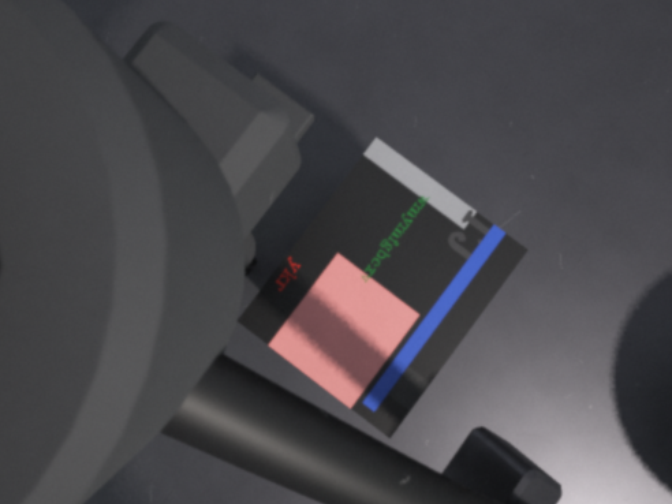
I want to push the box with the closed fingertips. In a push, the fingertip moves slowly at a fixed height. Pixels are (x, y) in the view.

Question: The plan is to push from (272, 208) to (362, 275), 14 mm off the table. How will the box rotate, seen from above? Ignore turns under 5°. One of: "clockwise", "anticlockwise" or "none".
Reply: none
